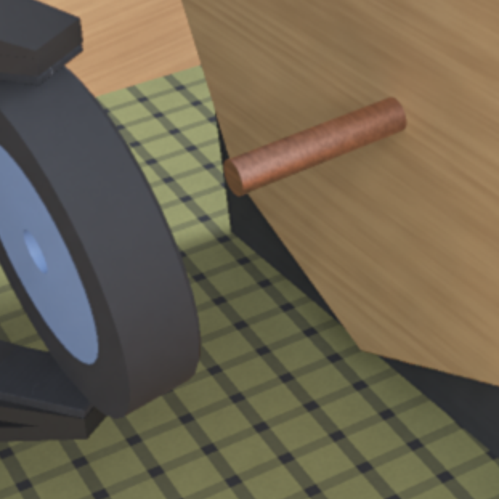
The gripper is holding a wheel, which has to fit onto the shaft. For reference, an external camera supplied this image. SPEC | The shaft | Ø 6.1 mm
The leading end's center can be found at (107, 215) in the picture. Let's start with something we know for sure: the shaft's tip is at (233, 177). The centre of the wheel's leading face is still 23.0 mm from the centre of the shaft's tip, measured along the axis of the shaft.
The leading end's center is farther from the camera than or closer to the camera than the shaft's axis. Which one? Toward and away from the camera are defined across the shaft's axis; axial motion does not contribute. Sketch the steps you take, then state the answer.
Leading end at (107, 215), shaft at (233, 177)
Gap along the axis ≈ 23.0 mm
Pushed straight on, it lands at (244, 162)
Its miss has a component of 15.7 px closer to the camera
Scale that way ≈ 2.46 px/mm
Offset = 15.7 / 2.46 = 6.4 mm
So: closer
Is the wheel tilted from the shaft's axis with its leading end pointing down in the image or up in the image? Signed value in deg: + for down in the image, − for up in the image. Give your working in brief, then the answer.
Leading end at (107, 215)
10 mm back along its center line: (46, 246)
If it were straight, that would be at (44, 240)
The difference has a component of 6.2 px down in the image
At about 6.94 px/mm, that's 6.2 / 6.94 = 0.9 mm
Its back end leans asin(0.9 / 10) = 5° that way, so its leading end points up in the image
So: -5
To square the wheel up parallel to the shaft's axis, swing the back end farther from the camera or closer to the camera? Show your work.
If it were straight, the wheel would be seen about 72° from end-on
It's seen about 75° from end-on
Its back end leans 75 - 72 = 3° farther from the camera, so its leading end points closer to the camera
So: closer
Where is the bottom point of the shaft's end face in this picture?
(240, 196)
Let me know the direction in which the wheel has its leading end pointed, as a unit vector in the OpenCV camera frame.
[0.79, -0.39, 0.48]
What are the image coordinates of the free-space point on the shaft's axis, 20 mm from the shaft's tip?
(117, 223)
